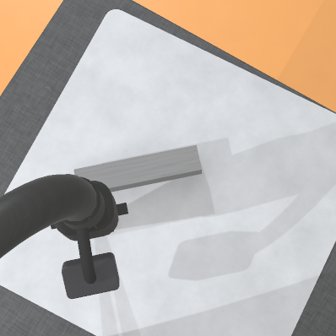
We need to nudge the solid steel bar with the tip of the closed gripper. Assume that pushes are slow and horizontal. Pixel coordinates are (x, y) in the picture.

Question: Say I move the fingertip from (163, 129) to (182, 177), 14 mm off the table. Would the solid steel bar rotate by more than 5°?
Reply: Yes

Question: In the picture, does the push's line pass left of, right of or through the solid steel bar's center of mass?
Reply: Right of it

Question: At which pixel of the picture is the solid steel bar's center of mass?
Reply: (138, 171)

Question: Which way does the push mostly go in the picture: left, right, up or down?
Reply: down
